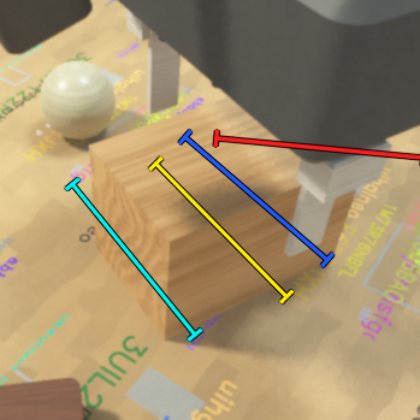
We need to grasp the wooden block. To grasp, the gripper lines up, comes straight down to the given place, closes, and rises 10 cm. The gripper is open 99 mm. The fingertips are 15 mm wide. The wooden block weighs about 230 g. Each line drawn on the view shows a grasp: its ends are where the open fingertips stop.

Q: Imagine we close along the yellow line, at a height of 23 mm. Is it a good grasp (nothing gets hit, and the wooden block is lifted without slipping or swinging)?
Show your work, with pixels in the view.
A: Open fingertips: (155, 163) and (286, 296)
Way in: clear.
The fingers overlap it by 39 mm from their tips.
Width at the pads: 63 mm
Once gripped, the pads press on it head-on.
Weight: about 230 g
Center of mass: (219, 205), 4 mm horizontally from the middle of where it's gripped
The pads can hold that.
Answer: Yes
